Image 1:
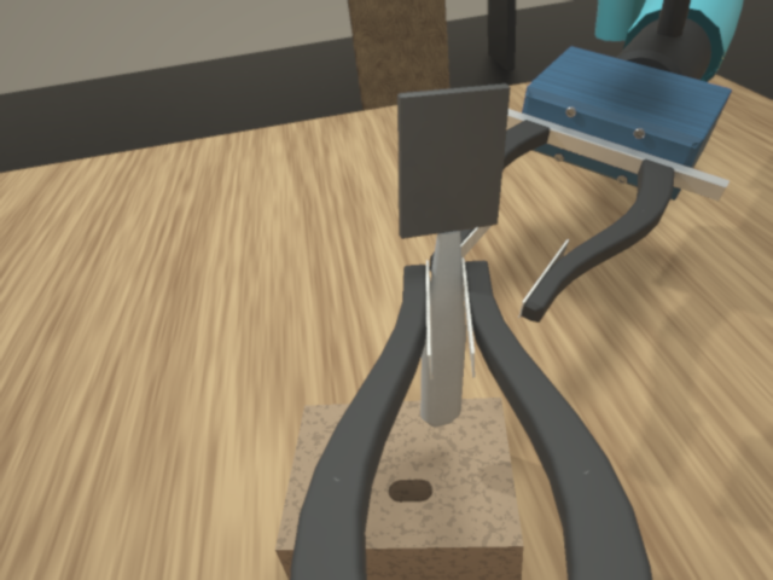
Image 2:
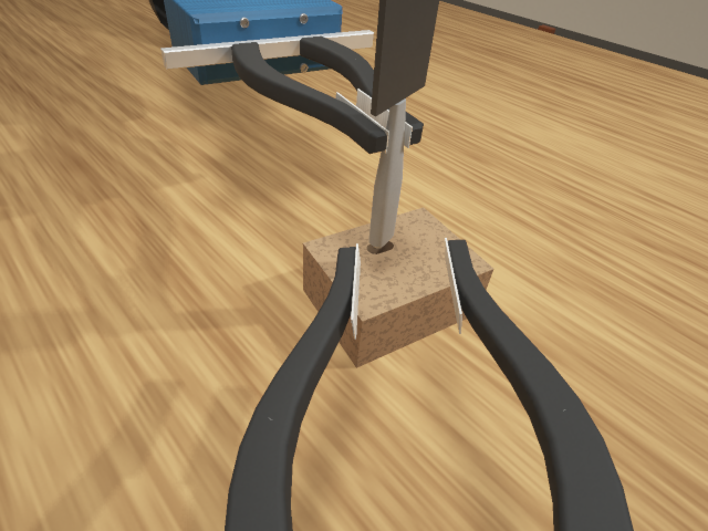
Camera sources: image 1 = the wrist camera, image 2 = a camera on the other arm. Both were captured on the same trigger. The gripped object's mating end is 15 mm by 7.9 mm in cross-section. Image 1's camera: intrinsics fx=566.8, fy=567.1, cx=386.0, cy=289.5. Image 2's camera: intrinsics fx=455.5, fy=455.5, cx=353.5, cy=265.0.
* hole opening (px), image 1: (410, 490)
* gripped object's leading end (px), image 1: (440, 421)
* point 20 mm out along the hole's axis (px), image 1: (405, 457)
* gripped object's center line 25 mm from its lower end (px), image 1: (442, 367)
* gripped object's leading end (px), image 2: (380, 242)
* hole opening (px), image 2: (380, 247)
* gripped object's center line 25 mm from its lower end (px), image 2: (385, 204)
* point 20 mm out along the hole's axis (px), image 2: (384, 217)
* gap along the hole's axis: 18.9 mm
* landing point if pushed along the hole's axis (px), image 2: (376, 270)
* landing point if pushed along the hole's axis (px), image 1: (443, 453)

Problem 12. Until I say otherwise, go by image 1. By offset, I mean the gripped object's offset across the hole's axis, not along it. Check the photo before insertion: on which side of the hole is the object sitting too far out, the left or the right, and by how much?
The right, 13.8 mm

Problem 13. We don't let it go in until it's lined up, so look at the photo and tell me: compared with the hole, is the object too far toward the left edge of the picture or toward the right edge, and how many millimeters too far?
Toward the right edge, 13.8 mm

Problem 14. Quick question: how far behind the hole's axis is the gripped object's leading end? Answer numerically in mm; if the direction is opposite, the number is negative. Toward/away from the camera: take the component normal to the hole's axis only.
14.6

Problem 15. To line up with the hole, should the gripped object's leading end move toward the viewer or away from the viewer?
toward

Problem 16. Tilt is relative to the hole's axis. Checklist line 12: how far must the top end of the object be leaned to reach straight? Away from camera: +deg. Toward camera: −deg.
-5.4°

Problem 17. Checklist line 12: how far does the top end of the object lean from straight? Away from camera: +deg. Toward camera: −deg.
5.4°

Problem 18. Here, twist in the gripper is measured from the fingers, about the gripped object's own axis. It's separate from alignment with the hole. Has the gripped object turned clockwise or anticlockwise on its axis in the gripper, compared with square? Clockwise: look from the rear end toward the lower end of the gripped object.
anticlockwise

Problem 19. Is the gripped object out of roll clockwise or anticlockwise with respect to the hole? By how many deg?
19.4° anticlockwise

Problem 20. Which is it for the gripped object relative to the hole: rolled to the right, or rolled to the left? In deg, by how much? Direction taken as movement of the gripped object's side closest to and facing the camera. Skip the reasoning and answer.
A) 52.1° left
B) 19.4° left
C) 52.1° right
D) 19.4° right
D

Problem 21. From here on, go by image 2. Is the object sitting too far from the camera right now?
No

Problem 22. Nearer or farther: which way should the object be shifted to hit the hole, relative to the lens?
Farther
